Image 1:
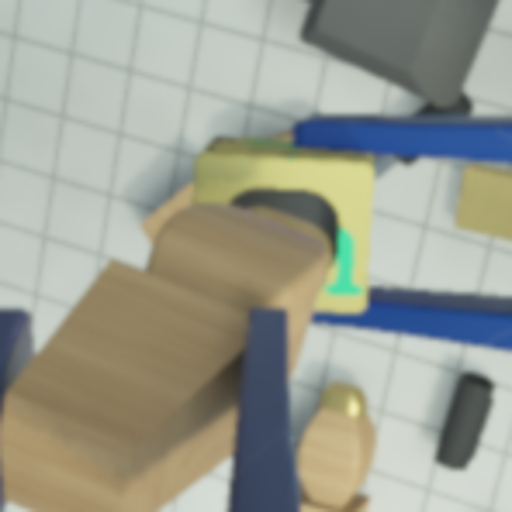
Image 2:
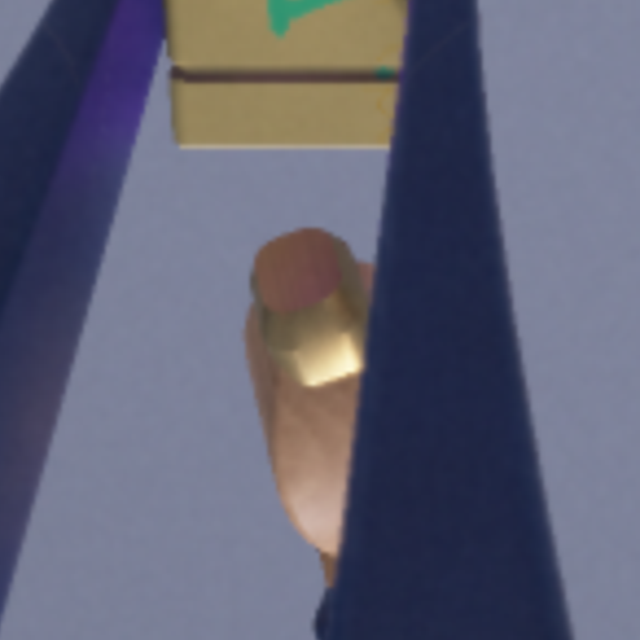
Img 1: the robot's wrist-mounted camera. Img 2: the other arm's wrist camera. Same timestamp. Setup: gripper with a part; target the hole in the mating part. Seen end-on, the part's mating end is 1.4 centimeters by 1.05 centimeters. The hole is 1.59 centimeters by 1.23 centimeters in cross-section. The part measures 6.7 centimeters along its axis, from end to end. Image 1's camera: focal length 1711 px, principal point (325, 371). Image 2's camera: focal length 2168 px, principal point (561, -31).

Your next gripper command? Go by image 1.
Swing the part's back end 18° to the right and 11° toward the top of the picture, pivoting on its leading end. Twist it 14° anticlockwise, as seen from its back end. Move the part 0.22 cm to the left and 0.20 cm toward the bottom of the picture. Then slide it straight in.

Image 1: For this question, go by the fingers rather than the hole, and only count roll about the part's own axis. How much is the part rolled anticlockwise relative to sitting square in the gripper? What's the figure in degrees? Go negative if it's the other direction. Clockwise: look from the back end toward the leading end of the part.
-16
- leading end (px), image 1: (289, 243)
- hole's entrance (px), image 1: (280, 234)
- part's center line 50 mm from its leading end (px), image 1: (130, 401)
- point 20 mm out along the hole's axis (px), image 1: (273, 259)
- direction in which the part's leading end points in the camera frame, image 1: [0.33, -0.41, 0.85]
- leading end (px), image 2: (297, 268)
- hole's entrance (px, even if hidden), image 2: (313, 88)
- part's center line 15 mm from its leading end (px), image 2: (339, 369)
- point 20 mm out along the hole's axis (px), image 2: (322, 275)
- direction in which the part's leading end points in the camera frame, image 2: [-0.20, -0.76, -0.62]
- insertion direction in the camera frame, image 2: [0.00, -0.93, -0.37]
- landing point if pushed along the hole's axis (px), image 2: (288, 97)
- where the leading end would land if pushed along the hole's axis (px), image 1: (295, 221)
